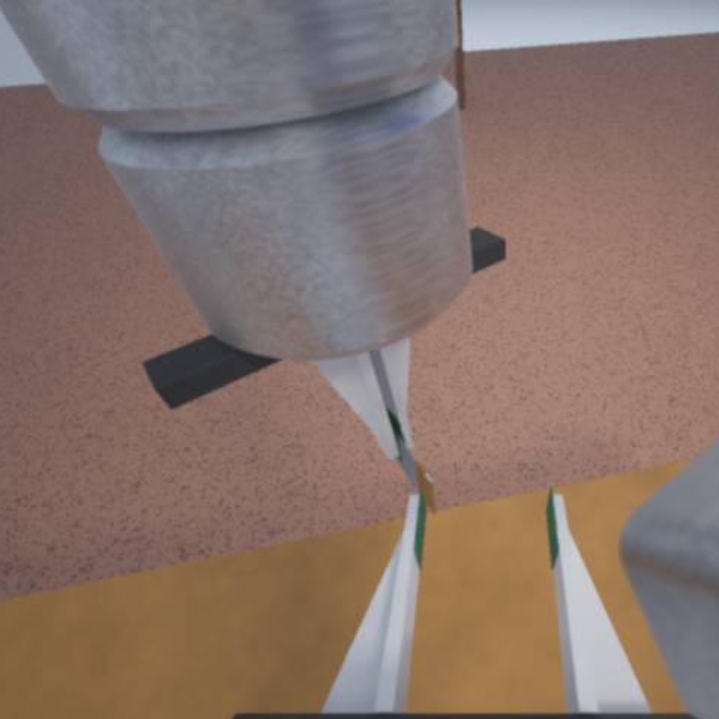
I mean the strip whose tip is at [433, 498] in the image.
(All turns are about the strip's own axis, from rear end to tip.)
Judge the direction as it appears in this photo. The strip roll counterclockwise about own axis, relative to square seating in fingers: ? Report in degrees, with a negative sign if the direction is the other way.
-7
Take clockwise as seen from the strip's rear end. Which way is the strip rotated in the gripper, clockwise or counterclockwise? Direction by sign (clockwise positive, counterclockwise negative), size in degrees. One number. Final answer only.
-7
